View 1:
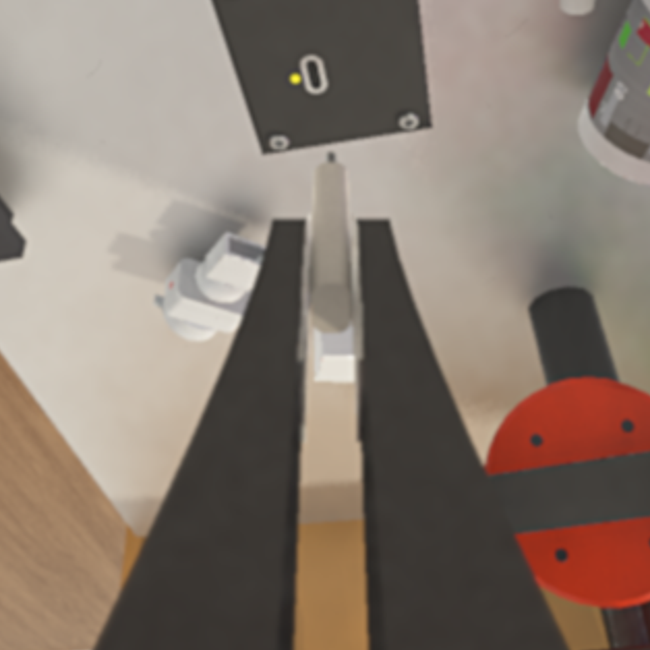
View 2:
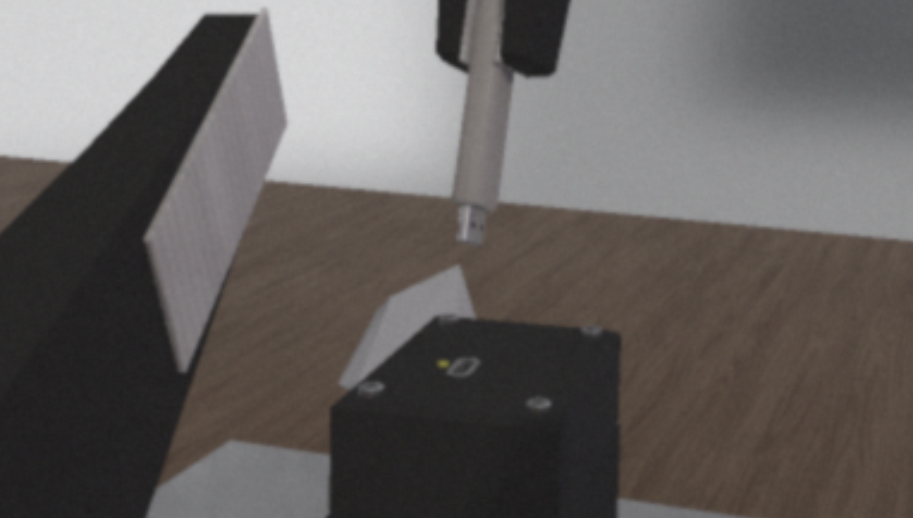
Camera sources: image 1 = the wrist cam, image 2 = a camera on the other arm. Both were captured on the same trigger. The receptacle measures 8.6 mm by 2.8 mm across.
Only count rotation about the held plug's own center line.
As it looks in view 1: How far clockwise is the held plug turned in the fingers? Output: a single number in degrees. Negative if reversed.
-2
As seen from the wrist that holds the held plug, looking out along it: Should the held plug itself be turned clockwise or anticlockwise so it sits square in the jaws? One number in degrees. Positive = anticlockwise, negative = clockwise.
-2
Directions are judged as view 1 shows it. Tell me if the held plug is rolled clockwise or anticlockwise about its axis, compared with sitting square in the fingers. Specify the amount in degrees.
Anticlockwise, 2°
